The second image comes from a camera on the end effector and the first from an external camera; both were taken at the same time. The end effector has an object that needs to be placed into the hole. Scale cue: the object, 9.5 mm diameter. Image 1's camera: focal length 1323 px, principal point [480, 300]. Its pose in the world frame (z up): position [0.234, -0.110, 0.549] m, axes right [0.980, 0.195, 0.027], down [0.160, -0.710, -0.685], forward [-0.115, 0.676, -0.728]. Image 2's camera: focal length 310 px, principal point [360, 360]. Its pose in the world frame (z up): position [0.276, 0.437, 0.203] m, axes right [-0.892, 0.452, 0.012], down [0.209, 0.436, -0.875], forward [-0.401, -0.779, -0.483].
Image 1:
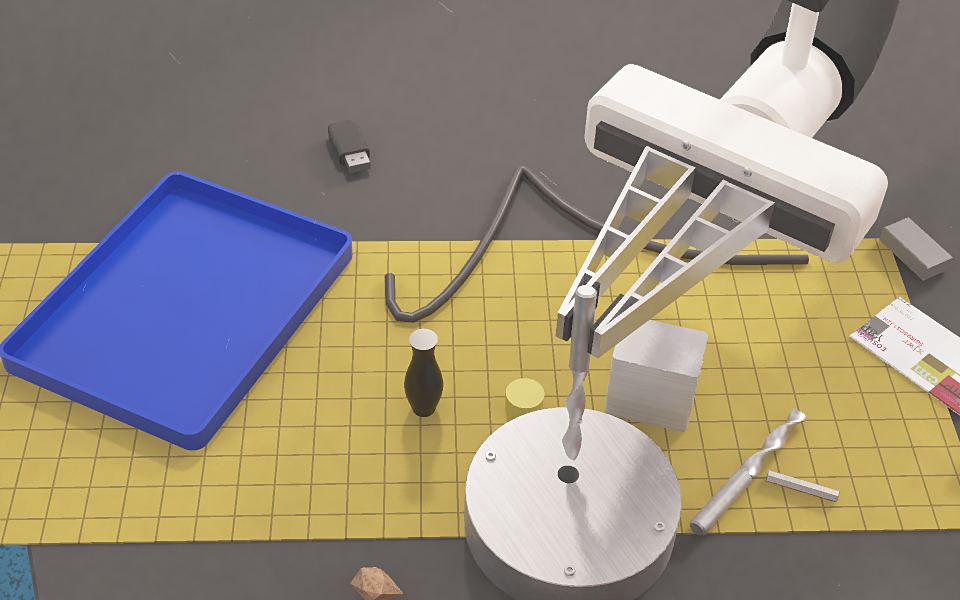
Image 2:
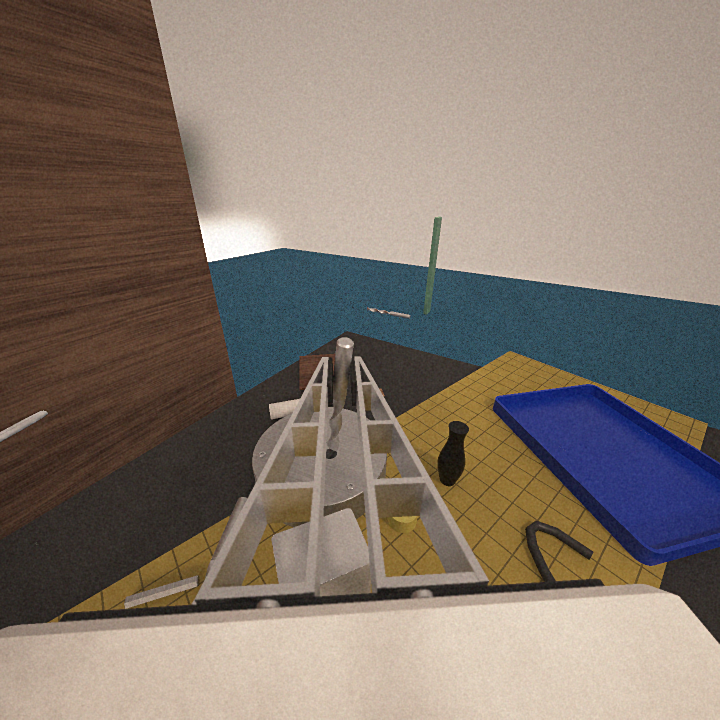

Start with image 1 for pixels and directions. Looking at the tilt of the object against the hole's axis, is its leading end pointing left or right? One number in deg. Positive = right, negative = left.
1

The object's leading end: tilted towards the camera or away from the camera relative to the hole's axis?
towards

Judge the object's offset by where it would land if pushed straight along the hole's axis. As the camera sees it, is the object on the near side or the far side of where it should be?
the far side

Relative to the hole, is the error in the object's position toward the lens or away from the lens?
Away from the lens

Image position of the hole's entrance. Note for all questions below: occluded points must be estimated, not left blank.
[568, 474]

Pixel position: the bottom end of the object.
[570, 454]

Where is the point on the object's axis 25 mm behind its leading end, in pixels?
[574, 414]

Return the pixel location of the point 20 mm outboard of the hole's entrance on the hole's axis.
[571, 449]

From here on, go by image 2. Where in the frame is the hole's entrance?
[330, 453]

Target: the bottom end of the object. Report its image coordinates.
[332, 447]

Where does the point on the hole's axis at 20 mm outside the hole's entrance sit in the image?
[329, 433]

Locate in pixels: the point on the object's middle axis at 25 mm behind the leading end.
[335, 425]

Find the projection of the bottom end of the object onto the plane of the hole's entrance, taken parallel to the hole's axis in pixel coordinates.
[332, 457]

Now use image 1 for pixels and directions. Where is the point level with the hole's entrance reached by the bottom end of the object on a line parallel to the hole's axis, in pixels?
[568, 467]

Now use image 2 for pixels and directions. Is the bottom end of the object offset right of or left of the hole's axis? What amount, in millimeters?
1.8 mm right

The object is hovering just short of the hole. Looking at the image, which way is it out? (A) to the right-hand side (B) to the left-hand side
A
